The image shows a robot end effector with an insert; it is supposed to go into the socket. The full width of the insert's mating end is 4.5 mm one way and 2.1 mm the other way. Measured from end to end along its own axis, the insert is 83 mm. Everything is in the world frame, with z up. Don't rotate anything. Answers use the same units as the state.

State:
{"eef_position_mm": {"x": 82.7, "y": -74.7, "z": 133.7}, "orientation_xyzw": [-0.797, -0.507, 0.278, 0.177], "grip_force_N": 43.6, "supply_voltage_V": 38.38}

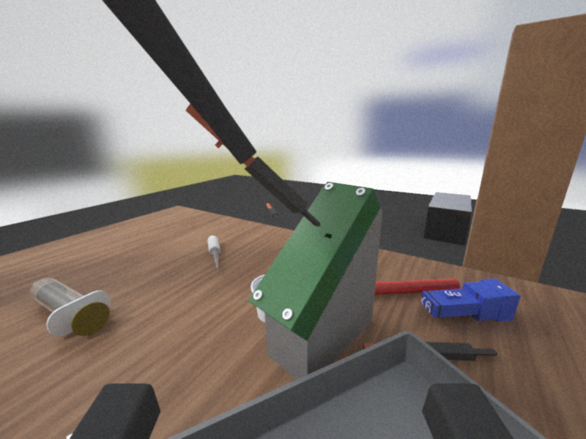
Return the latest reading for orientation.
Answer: [-0.797, -0.507, 0.278, 0.177]
